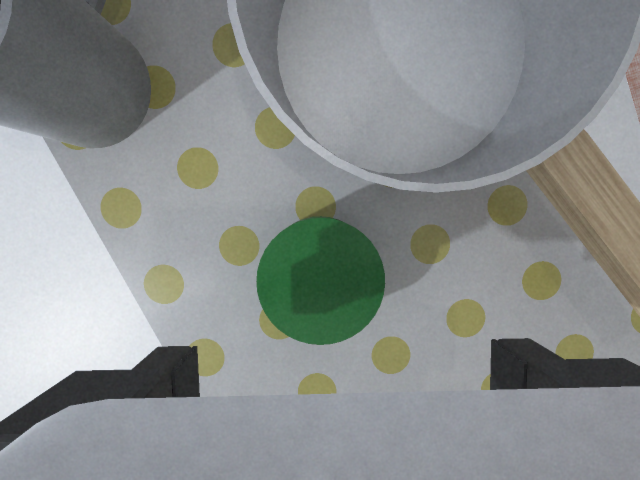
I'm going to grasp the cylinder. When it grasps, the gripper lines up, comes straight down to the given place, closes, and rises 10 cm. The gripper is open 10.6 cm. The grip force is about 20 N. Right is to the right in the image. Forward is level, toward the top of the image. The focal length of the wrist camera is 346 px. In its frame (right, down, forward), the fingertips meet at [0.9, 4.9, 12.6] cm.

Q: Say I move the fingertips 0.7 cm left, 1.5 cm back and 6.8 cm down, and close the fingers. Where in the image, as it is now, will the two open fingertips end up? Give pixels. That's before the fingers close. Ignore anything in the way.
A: [228, 344] and [416, 340]

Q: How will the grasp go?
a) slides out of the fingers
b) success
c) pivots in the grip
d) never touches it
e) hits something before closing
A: a
